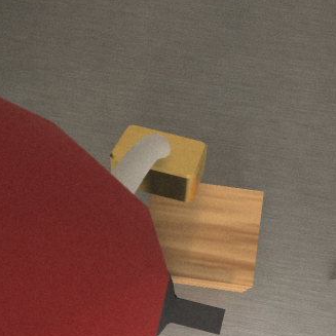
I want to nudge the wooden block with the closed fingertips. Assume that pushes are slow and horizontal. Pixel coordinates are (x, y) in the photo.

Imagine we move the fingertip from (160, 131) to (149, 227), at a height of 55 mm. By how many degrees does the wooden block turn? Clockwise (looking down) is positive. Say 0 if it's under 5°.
-29
